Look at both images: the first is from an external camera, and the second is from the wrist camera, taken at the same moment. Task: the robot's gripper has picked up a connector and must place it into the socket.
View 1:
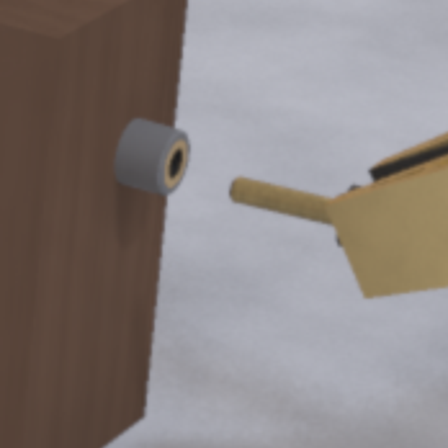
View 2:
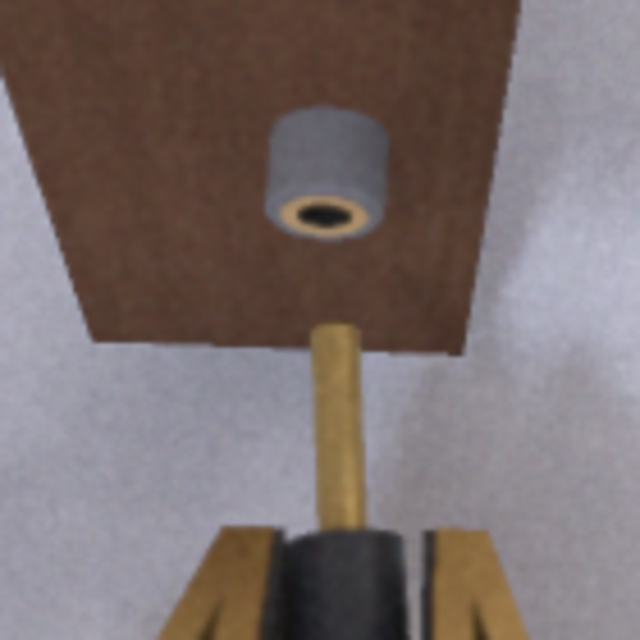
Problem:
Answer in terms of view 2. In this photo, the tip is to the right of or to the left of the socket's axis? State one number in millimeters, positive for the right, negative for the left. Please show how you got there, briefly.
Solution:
Tip at [334, 326], socket at [324, 215]
Gap along the axis ≈ 9.1 mm
Pushed straight in, it lands at [340, 226]
Its miss has a component of 17.0 px to the right
Scale that way ≈ 11.82 px/mm
Offset = 17.0 / 11.82 = 1.4 mm
Answer: 1.4
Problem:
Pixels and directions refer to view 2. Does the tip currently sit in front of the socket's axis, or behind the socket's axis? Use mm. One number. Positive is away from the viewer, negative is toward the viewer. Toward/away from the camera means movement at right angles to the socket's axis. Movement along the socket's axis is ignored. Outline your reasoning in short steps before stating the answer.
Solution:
View 2: tip at [334, 326], socket at [324, 215]
View 1: tip at [232, 188], socket at [175, 163]
Let g be the gap along the axis, d the offset away from view 2's camera, and s the offset to the right in view 2
s ≈ 1.4 mm
In view 2 it looks 9.0 mm out along the axis: 0.9 g + 0.43 d = 9.0
In view 1 it looks 1.2 mm across the axis (down is positive): 0.93 d - 0.37 s = 1.2
Solving: g = 9.1 mm, d = 1.8 mm
Answer: 1.8
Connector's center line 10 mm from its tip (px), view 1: [295, 203]
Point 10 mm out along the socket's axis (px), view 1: [235, 180]
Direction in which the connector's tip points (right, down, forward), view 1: [-0.91, -0.23, 0.34]
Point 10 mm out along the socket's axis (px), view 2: [316, 327]
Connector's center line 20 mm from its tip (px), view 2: [344, 571]
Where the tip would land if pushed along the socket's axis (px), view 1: [178, 173]
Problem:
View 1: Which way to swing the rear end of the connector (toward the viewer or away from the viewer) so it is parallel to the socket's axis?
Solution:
Toward
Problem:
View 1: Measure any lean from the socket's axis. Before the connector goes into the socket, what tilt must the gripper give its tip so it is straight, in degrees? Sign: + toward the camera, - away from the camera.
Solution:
-5°
